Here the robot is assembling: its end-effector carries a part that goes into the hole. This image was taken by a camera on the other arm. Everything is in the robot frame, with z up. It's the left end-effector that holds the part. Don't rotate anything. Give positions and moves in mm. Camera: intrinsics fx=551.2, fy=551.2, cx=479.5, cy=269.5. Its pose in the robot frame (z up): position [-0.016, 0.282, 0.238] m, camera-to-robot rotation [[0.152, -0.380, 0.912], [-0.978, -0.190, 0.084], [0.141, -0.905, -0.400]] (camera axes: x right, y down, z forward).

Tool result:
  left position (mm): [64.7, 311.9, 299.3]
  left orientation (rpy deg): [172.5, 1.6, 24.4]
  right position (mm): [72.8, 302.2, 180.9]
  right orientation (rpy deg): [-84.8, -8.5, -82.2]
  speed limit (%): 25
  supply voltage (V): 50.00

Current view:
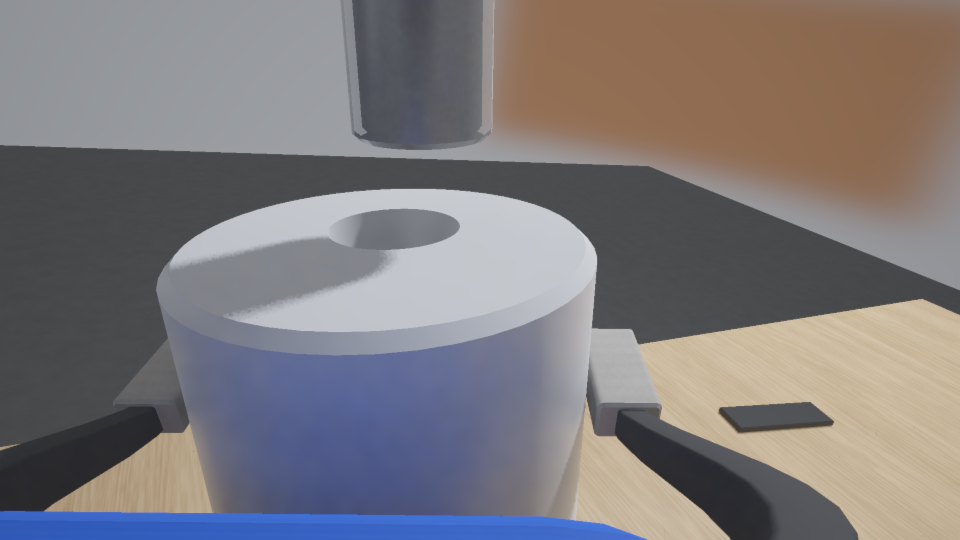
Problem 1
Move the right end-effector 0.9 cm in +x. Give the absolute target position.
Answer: [81.8, 302.2, 180.9]
